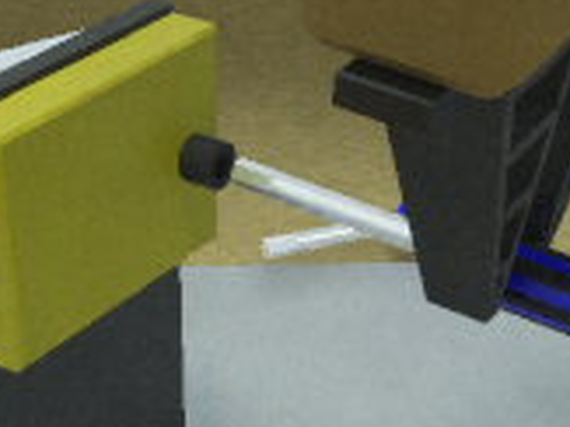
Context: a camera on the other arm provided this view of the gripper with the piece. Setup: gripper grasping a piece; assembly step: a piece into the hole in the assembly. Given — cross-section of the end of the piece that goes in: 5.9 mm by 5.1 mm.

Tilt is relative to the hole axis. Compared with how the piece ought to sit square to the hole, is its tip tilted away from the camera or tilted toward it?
Toward it

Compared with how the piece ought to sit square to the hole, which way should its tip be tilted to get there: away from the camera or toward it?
Away from the camera

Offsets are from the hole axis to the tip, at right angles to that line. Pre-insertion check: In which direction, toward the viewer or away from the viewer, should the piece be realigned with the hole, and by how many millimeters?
Toward the viewer, 3 mm

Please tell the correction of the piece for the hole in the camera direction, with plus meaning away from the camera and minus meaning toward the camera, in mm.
-3 mm

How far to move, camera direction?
3 mm toward the camera.

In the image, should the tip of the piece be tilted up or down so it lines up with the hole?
down

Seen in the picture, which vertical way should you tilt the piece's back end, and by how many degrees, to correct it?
Up, 3°
